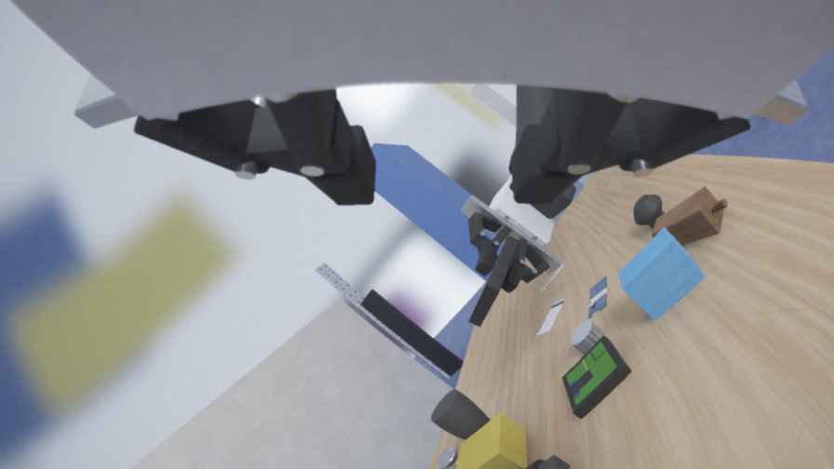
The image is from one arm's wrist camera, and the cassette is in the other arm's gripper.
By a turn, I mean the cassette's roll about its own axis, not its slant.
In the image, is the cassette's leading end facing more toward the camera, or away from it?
Toward
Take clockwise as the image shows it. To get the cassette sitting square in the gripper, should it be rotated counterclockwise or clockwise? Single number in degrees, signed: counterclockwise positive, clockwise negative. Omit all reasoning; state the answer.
-16
